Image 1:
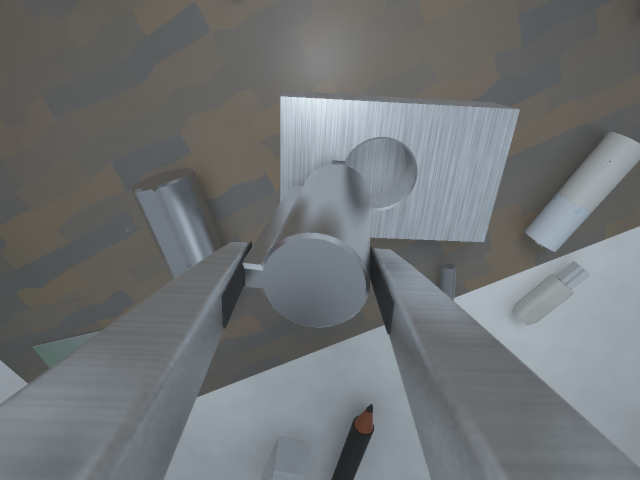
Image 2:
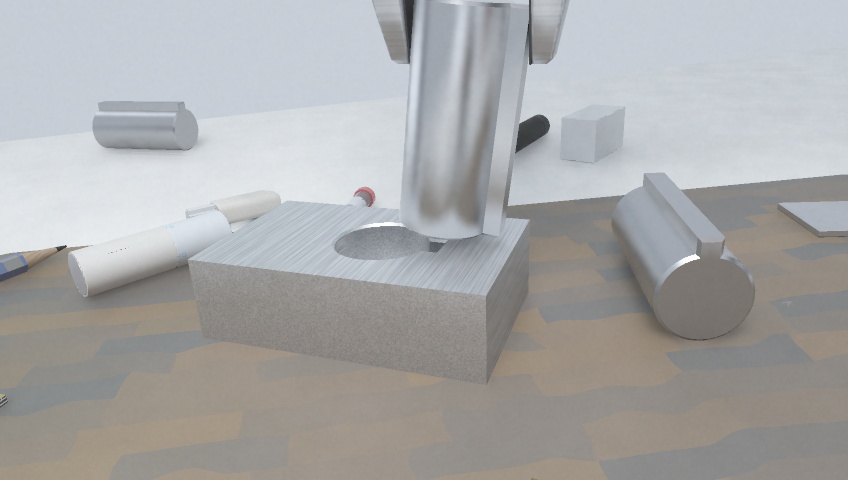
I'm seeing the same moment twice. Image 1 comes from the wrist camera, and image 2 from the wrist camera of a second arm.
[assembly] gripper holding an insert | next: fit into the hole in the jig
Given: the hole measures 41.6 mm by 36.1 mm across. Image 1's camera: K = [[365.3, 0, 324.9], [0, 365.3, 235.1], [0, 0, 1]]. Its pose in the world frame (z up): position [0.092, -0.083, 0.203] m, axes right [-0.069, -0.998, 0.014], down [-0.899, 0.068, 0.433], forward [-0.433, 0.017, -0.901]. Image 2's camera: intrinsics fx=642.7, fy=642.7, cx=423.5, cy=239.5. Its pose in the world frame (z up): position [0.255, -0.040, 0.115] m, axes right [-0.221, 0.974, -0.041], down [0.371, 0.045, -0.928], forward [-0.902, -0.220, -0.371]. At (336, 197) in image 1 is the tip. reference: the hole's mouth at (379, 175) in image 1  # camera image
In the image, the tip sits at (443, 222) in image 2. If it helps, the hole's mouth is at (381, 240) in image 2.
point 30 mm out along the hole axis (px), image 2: (376, 163)
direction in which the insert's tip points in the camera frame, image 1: [0.11, -0.43, 0.90]
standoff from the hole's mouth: 4.9 mm
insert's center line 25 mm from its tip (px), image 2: (450, 160)
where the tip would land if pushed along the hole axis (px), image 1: (335, 193)
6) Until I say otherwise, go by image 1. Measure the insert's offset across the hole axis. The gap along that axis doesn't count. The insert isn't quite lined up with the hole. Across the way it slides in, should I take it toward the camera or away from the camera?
toward
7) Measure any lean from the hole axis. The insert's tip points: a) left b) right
b
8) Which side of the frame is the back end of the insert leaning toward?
Left
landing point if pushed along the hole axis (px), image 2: (444, 234)
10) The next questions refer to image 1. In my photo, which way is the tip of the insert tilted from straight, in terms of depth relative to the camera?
Away from the camera
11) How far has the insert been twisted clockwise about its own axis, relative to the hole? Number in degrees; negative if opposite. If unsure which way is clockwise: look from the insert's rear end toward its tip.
0
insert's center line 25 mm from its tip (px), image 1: (331, 215)
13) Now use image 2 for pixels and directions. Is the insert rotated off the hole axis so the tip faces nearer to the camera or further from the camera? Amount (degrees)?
3 deg further
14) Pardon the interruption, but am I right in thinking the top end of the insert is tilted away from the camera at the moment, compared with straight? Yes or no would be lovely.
No
